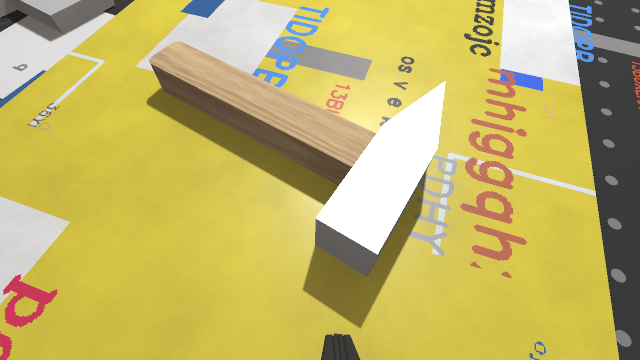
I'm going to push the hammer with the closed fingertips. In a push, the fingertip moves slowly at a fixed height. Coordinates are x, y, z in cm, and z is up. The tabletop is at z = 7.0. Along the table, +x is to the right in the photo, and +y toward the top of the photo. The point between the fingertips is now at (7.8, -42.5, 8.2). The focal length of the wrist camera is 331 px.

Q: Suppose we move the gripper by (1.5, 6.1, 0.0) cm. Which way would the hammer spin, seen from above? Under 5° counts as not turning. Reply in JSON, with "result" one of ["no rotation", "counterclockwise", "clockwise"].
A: {"result": "no rotation"}
